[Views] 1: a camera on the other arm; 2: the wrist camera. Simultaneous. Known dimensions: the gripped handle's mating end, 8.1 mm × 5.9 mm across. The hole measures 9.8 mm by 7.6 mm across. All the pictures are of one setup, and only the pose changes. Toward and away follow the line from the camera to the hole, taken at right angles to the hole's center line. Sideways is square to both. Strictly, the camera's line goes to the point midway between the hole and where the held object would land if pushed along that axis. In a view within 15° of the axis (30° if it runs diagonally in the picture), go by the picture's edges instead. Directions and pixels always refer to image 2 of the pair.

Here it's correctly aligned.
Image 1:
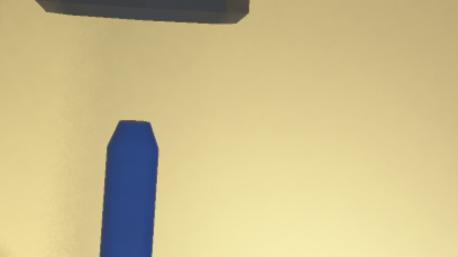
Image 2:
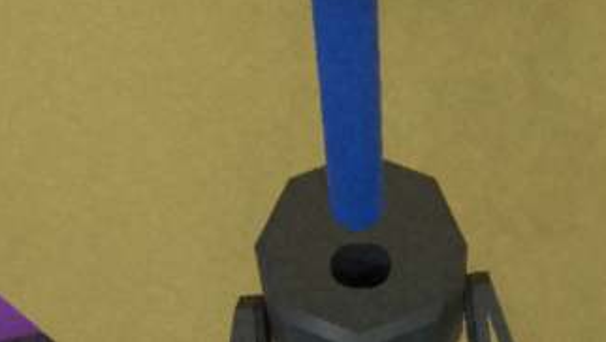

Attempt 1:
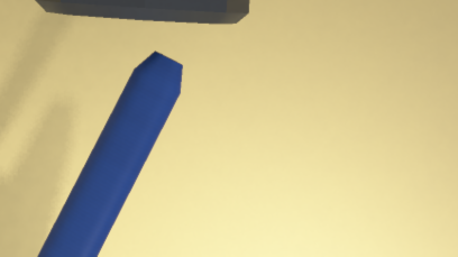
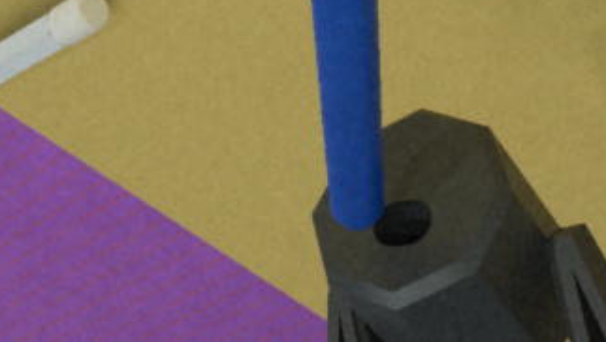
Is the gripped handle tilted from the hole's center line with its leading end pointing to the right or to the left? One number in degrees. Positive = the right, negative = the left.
-16.6
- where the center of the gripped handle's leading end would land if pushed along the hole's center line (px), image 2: [373, 236]
